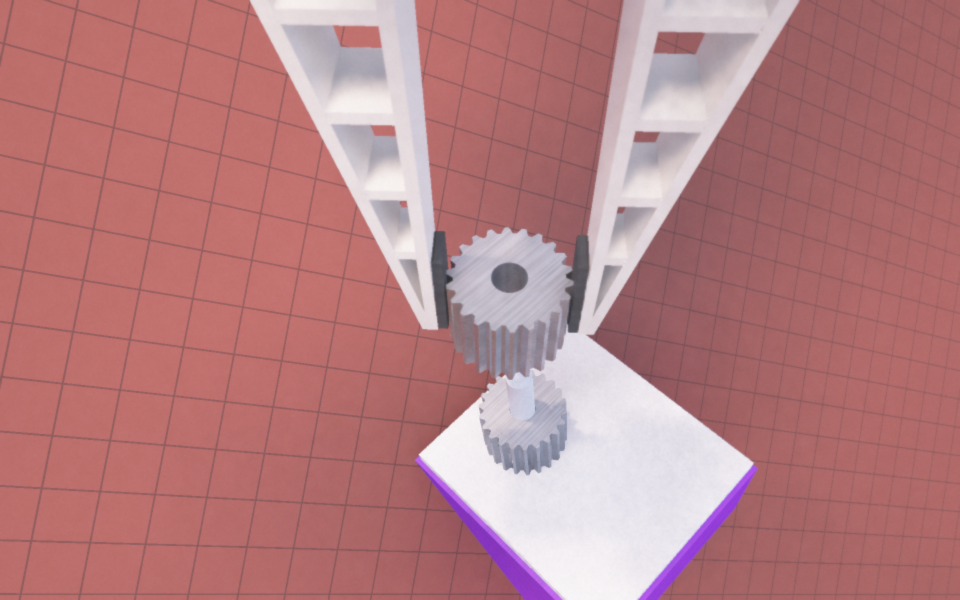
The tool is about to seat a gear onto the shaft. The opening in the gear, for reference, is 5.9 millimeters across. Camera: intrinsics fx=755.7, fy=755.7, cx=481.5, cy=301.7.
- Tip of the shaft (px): [518, 374]
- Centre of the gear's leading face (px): [507, 328]
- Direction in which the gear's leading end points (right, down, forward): [0.01, 0.55, 0.84]
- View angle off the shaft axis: 28 deg
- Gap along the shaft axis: 27 mm
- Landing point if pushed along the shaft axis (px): [516, 399]
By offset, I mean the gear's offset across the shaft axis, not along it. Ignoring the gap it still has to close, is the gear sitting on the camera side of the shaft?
Yes
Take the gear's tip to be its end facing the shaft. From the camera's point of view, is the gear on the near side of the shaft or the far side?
The near side.
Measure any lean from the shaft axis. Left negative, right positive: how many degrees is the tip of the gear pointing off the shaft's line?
-5°
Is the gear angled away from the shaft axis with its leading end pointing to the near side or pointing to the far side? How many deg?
1 deg to the far side
